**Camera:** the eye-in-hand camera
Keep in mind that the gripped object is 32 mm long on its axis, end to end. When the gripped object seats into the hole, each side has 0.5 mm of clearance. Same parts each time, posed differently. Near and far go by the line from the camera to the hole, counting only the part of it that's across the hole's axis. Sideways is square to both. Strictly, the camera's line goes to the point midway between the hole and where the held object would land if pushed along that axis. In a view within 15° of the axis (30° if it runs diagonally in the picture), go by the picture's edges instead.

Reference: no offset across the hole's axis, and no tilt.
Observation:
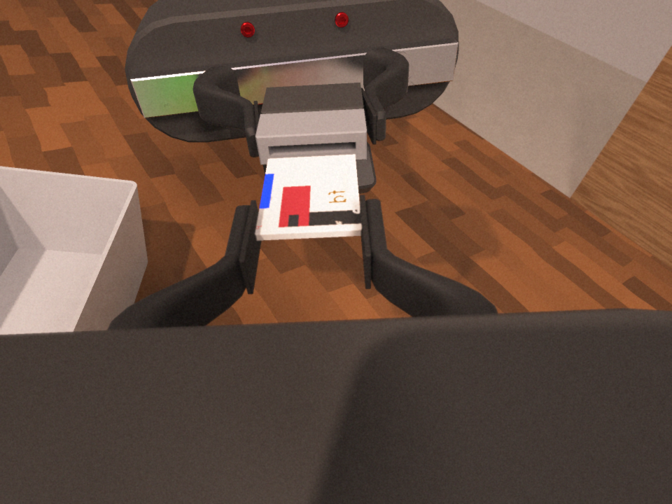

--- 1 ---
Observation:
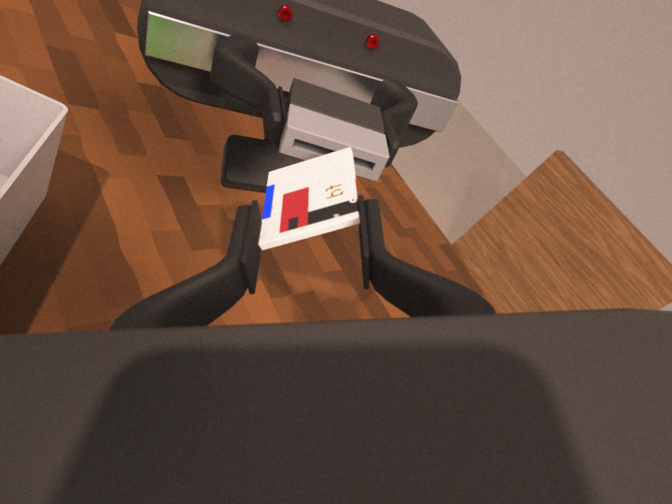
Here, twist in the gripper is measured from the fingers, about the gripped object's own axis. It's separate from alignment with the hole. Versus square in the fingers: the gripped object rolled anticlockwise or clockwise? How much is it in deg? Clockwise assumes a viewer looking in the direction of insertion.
15° anticlockwise
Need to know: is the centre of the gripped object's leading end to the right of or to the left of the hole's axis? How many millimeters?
7 mm left
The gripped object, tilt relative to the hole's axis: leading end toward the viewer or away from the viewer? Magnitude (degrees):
2° away
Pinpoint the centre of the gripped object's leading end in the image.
[310, 162]
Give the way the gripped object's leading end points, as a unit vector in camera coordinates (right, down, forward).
[-0.03, -0.65, 0.76]

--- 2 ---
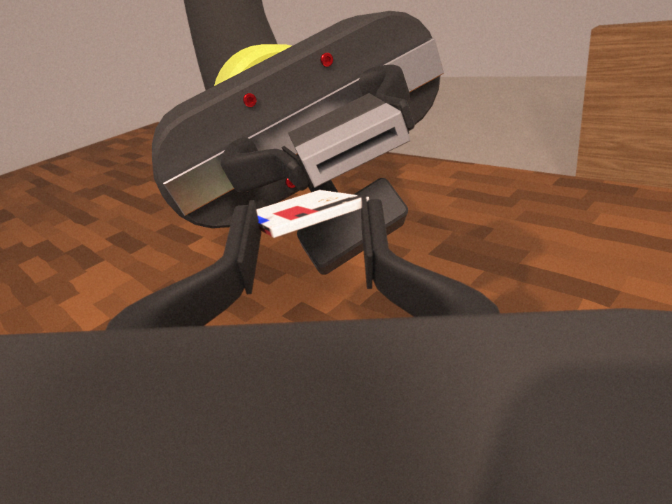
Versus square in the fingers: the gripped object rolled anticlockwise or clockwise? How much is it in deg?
12° anticlockwise
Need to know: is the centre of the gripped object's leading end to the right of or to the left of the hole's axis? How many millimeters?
26 mm left
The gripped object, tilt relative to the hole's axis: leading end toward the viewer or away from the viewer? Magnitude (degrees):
9° away
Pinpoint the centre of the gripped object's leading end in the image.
[282, 205]
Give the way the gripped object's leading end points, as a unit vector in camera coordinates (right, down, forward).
[-0.39, -0.17, 0.90]

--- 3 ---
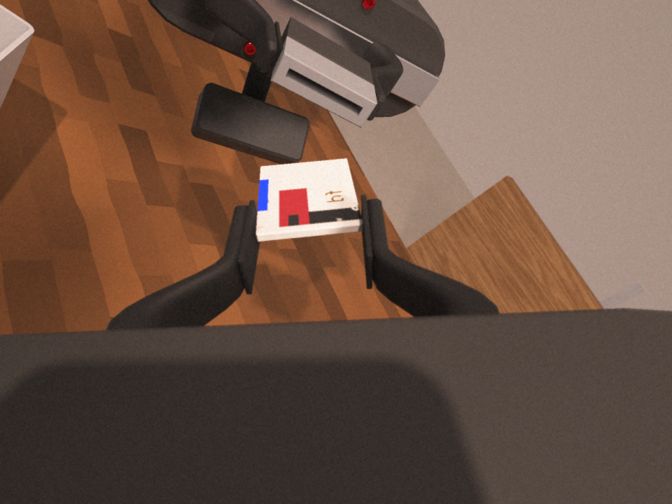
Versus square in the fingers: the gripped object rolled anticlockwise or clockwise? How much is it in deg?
0°
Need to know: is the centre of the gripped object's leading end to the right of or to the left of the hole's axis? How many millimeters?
5 mm left
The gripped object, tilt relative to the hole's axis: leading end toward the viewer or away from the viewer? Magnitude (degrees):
5° away
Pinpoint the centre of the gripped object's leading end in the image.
[304, 165]
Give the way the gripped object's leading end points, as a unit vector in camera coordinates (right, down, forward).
[-0.10, -0.62, 0.78]

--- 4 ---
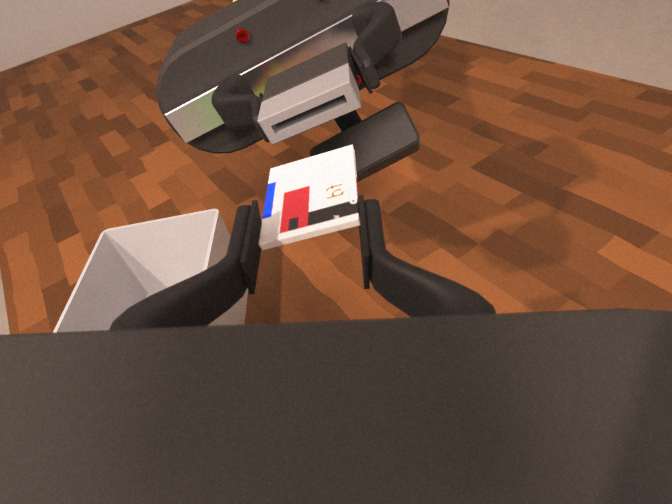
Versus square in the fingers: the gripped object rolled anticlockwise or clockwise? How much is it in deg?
15° anticlockwise
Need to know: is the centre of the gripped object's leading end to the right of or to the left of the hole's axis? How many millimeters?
2 mm right
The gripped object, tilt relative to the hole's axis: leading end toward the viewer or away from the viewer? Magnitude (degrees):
0°
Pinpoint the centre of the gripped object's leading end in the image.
[312, 159]
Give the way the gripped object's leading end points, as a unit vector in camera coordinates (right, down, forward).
[-0.02, -0.68, 0.73]

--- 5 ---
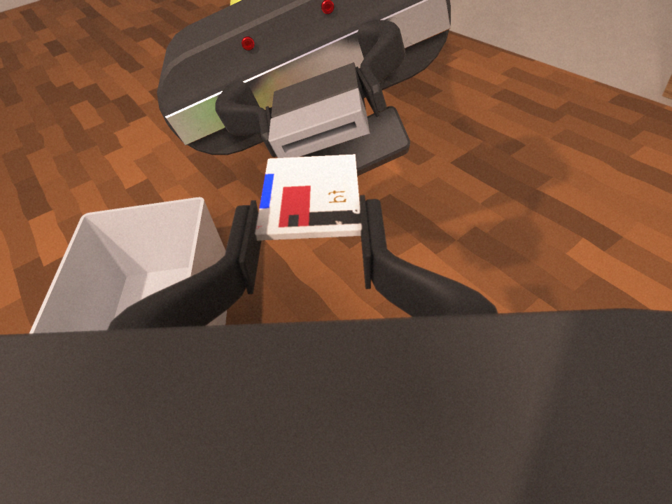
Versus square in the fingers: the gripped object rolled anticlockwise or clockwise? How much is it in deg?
0°
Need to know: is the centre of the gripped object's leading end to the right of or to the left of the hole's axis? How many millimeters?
2 mm left
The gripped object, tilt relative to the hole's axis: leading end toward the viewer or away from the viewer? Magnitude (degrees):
3° away
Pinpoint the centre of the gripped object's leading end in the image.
[311, 159]
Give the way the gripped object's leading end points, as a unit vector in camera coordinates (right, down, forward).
[-0.02, -0.68, 0.73]

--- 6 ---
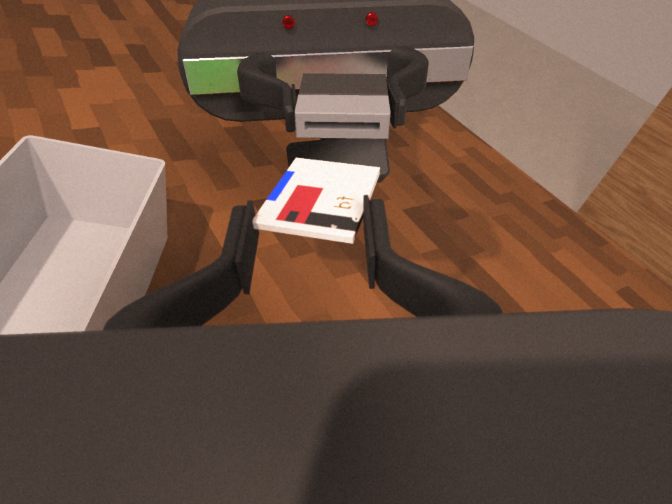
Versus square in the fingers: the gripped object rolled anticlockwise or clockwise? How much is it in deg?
2° clockwise
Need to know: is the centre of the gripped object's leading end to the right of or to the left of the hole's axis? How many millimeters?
1 mm left
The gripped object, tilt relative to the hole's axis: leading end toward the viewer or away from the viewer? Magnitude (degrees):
2° away
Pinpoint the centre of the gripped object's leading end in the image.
[337, 165]
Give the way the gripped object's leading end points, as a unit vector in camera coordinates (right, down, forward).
[0.26, -0.62, 0.75]

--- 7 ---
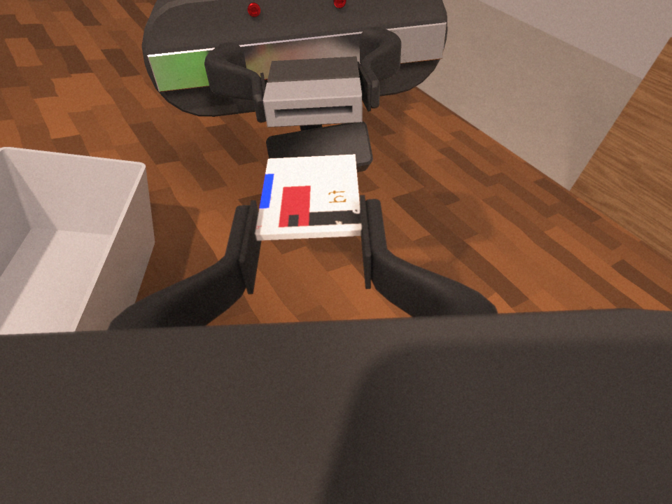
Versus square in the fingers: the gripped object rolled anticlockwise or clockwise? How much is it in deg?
0°
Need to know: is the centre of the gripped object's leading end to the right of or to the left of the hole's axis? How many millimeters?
0 mm
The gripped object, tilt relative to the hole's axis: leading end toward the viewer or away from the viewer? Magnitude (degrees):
0°
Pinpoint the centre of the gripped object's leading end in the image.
[311, 159]
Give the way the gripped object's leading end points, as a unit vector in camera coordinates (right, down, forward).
[-0.02, -0.68, 0.73]
